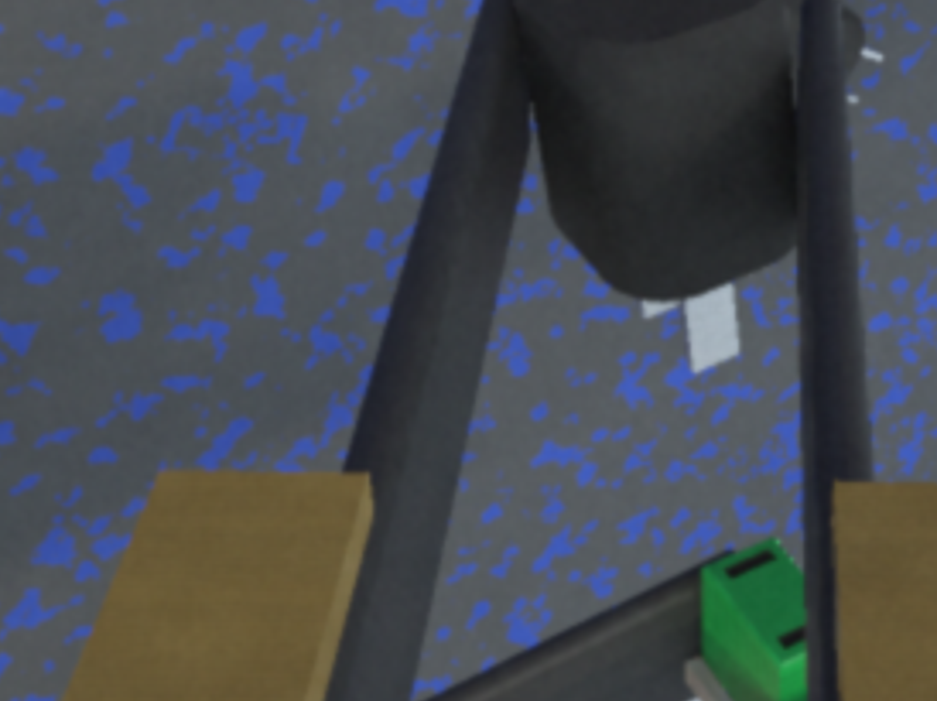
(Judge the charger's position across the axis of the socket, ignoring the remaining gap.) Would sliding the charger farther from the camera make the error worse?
Yes

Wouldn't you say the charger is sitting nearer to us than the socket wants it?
No

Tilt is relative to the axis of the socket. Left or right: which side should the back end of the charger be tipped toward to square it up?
Right

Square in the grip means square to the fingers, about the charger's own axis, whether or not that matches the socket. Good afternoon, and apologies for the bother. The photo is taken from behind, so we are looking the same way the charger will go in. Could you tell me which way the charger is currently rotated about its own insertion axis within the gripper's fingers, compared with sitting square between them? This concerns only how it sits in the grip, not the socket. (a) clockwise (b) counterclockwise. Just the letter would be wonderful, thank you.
b

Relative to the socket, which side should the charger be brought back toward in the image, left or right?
Right

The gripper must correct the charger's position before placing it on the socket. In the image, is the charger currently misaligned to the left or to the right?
To the left
